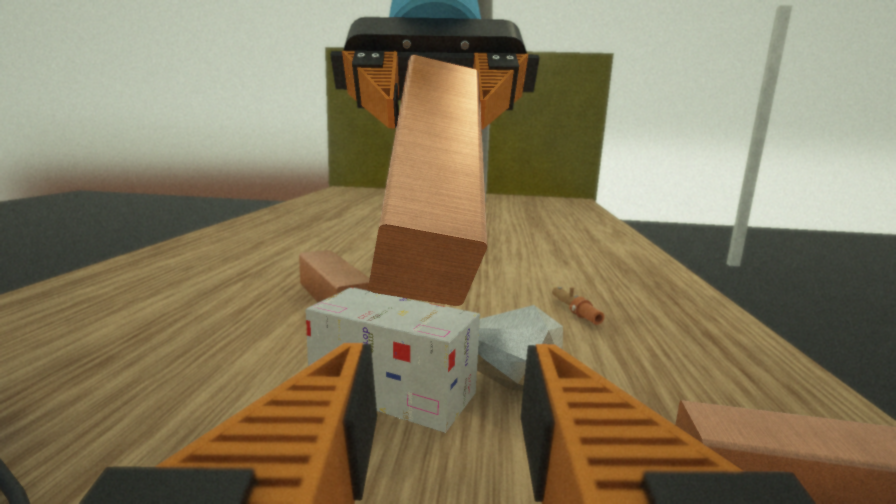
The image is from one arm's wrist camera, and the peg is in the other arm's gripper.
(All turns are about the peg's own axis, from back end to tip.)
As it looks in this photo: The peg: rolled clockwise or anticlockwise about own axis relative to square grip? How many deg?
Clockwise, 12°
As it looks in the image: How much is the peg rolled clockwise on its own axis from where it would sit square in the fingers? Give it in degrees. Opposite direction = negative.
12
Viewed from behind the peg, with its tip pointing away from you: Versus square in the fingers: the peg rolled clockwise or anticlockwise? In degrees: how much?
Anticlockwise, 12°
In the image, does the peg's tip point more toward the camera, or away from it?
Toward
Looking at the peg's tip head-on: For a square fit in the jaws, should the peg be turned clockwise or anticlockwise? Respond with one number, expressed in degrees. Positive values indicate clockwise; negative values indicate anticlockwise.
-12
